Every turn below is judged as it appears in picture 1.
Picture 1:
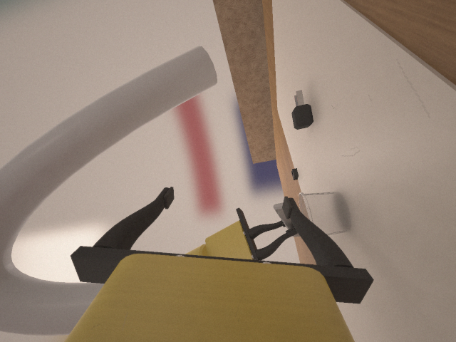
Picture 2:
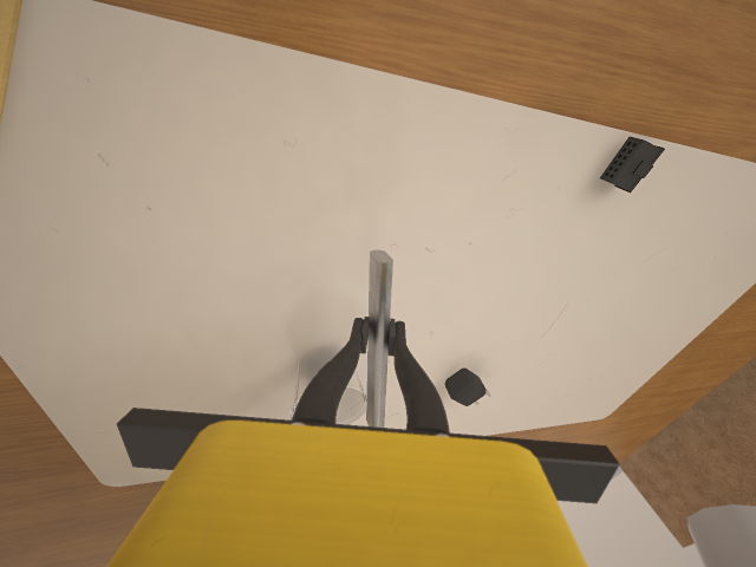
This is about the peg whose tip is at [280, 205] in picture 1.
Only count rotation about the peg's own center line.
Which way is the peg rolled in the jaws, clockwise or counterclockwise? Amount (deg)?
Clockwise, 18 degrees
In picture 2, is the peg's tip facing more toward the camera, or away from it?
Away
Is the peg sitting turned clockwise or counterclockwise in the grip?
Clockwise
